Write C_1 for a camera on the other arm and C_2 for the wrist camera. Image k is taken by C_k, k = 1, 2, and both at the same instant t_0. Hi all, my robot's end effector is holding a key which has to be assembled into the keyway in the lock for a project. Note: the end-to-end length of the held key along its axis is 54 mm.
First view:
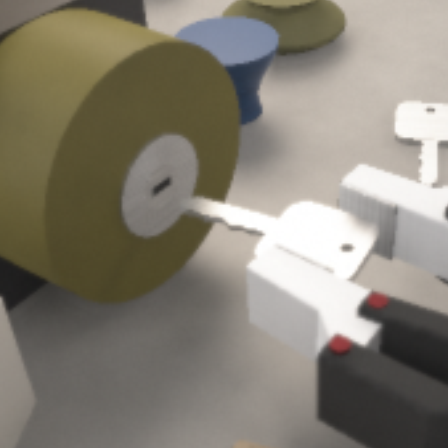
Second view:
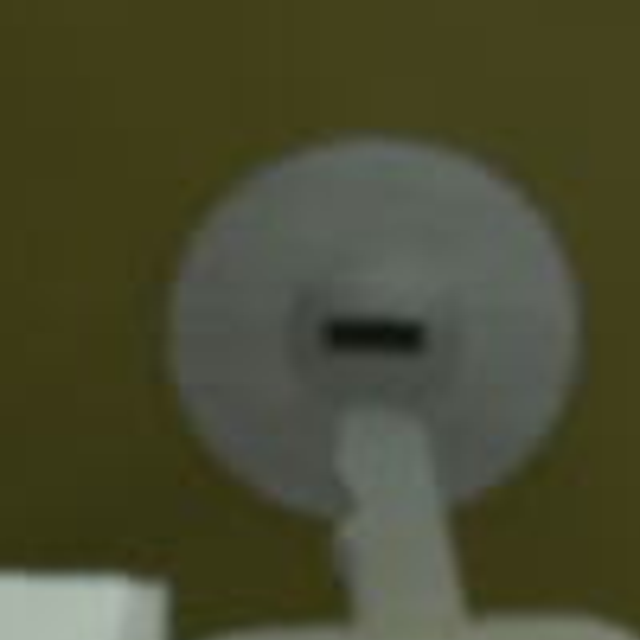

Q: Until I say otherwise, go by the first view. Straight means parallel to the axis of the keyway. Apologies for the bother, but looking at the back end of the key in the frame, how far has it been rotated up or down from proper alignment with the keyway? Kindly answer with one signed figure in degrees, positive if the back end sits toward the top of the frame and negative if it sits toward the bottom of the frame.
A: +5.6°
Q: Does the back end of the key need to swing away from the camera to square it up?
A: No
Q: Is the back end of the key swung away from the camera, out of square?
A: Yes
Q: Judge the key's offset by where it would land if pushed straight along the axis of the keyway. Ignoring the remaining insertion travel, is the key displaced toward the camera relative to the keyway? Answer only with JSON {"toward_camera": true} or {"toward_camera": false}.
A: {"toward_camera": false}
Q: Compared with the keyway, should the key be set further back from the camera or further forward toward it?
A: Further forward
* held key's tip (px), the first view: [182, 204]
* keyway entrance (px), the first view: [161, 186]
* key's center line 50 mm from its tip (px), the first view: [352, 254]
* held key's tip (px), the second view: [367, 421]
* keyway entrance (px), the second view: [374, 335]
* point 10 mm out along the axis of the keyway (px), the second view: [366, 397]
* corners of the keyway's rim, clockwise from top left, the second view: [323, 315], [427, 319], [425, 354], [321, 351]
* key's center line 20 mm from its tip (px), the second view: [393, 575]
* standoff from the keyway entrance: 6.7 mm
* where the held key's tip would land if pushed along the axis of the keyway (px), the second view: [373, 378]
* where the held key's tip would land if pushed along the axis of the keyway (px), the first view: [163, 195]
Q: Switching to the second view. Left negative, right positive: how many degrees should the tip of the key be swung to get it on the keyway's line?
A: 7.5°
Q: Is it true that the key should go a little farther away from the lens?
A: No
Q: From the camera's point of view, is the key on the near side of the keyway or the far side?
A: The far side.
